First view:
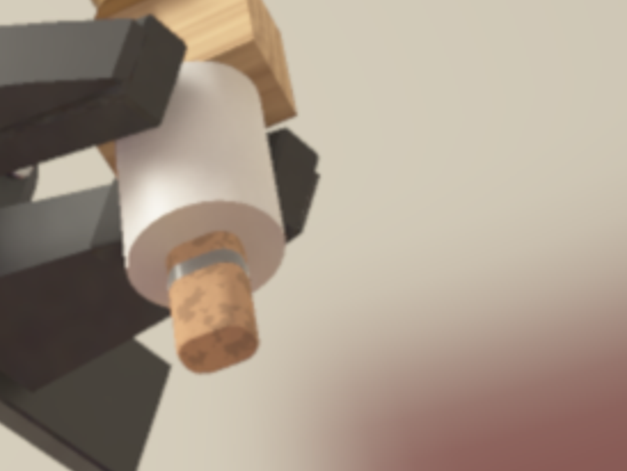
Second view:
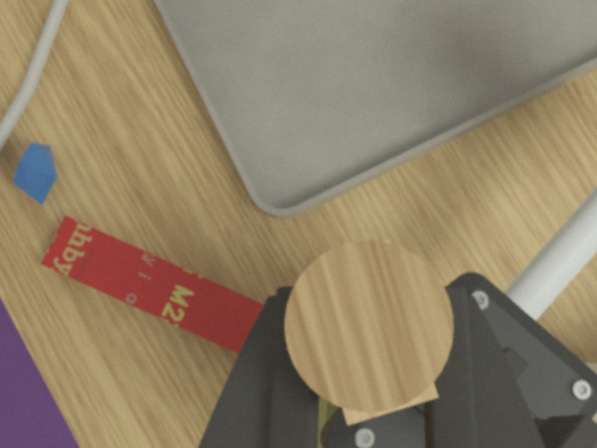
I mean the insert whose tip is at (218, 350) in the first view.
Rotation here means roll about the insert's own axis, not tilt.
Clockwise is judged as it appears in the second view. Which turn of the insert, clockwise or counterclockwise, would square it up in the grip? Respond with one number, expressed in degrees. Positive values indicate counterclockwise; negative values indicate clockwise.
-17
